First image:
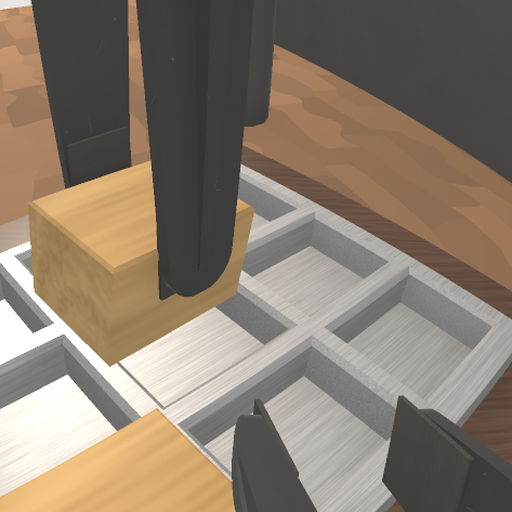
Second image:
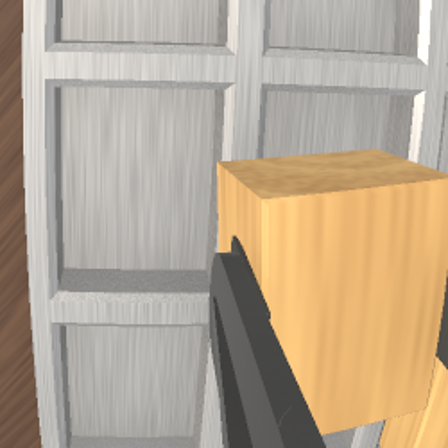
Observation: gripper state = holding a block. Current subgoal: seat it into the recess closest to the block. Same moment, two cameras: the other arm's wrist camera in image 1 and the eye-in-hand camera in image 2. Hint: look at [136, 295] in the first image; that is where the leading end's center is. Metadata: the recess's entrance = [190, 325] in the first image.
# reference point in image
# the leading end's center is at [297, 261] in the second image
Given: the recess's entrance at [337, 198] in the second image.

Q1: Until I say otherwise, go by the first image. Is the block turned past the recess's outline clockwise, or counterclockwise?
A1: counterclockwise
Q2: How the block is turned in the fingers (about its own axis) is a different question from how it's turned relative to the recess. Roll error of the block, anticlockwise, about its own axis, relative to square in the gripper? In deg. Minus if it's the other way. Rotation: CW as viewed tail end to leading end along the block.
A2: 4.2
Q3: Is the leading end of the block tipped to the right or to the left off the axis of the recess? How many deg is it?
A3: 5.1° left
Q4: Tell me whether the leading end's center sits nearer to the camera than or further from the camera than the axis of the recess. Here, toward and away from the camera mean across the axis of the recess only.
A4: Further
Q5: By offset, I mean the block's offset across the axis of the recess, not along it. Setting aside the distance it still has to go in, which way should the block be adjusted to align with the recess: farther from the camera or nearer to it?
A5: Nearer
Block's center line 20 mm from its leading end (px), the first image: [140, 243]
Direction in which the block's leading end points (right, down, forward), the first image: [-0.08, 0.76, 0.65]
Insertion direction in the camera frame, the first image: [0.01, 0.77, 0.63]
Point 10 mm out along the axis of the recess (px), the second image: [352, 211]
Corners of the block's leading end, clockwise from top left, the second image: [220, 165], [370, 152], [359, 338], [222, 361]
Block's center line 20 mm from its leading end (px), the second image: [331, 294]
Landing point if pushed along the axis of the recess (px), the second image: [286, 244]
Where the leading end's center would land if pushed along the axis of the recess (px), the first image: [137, 320]
